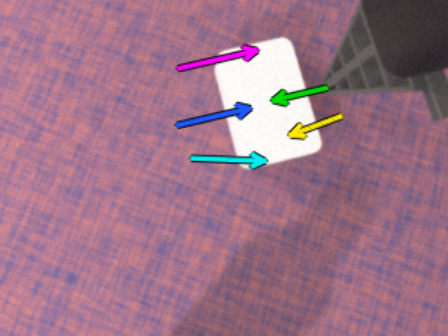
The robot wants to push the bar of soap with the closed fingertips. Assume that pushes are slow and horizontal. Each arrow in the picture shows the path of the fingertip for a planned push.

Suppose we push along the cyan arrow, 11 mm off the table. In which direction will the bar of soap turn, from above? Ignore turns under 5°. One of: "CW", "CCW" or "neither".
CCW
